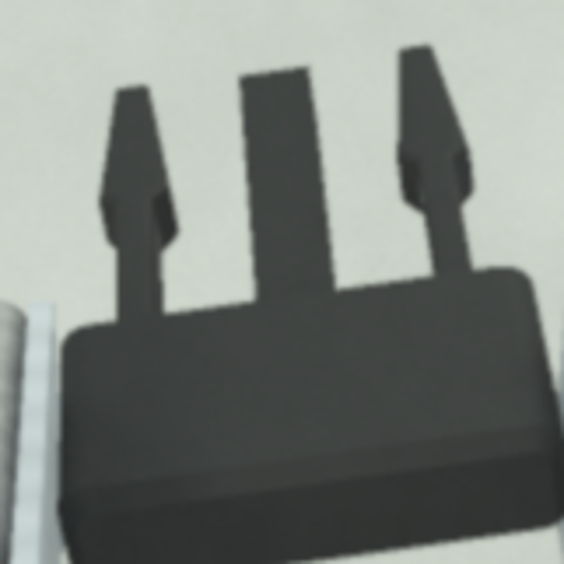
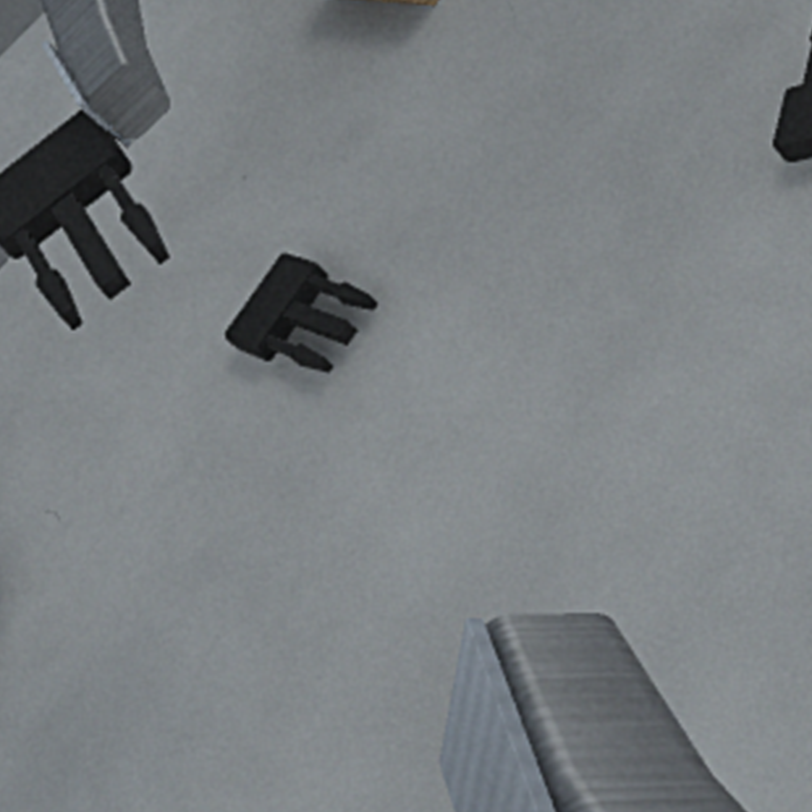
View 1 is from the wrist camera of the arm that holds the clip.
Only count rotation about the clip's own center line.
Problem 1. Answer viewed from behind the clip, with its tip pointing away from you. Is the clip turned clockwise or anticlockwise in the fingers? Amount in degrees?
Anticlockwise, 8°
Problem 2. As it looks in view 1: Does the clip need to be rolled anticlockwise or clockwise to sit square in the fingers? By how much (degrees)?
Clockwise, 8°
